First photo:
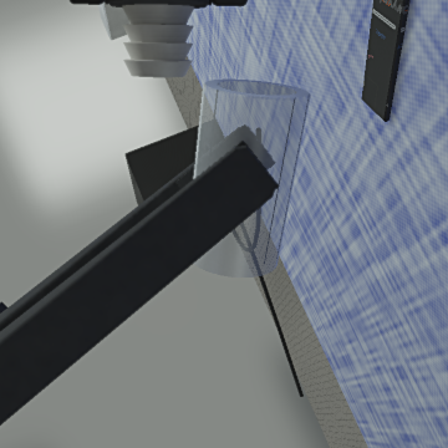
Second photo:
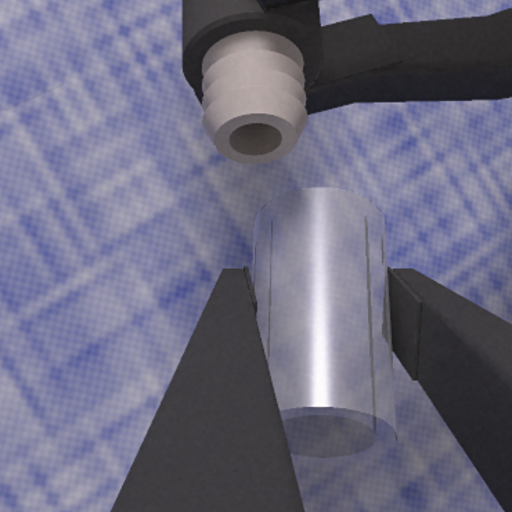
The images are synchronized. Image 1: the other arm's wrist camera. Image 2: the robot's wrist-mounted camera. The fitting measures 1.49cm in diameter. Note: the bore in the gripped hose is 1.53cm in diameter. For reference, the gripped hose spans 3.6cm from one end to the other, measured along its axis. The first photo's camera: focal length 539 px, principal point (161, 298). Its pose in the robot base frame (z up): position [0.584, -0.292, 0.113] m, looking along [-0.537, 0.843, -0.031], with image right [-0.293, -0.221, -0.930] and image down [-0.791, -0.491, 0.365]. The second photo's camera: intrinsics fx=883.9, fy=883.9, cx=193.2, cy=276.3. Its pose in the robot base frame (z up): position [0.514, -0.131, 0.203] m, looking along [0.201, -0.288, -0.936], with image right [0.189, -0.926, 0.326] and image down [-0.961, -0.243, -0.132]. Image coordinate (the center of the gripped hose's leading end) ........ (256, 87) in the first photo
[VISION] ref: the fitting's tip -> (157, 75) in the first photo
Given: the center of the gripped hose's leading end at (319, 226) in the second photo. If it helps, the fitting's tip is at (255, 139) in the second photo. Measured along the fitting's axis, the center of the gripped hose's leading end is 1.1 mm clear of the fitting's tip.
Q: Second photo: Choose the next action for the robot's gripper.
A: Tilt the gripped hose's rear end 3 degrees to the right and 5 degrees away from the viewer, pivoting on its leading end. Move the gripped hose 8.6 mm to the left and 22.5 mm toward the viewer. Then guide it straight on.
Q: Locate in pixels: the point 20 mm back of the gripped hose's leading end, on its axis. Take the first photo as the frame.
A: (241, 187)
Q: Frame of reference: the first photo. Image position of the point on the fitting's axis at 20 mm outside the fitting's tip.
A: (157, 168)
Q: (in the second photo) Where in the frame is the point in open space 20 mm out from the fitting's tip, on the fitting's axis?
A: (260, 264)
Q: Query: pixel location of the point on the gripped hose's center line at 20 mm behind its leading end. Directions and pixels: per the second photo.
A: (319, 335)
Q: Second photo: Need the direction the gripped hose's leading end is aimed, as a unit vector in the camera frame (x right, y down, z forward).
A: [0.07, -0.84, 0.53]
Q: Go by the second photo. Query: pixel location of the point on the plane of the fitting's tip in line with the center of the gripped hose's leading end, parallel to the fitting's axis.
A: (318, 220)
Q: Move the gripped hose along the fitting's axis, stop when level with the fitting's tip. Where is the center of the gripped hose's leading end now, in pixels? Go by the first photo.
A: (257, 81)
